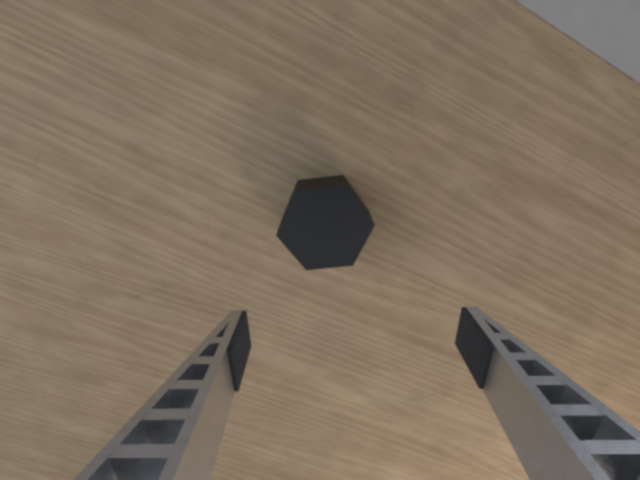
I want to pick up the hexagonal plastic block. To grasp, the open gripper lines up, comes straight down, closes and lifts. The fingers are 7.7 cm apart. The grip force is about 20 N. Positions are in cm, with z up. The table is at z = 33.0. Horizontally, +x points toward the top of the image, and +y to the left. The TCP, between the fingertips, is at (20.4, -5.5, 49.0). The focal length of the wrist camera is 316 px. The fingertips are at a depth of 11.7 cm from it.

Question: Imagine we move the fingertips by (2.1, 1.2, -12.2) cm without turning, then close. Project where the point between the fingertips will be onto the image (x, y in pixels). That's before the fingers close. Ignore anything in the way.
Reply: (321, 186)

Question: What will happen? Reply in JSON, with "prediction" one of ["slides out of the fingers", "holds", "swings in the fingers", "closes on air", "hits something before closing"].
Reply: {"prediction": "closes on air"}
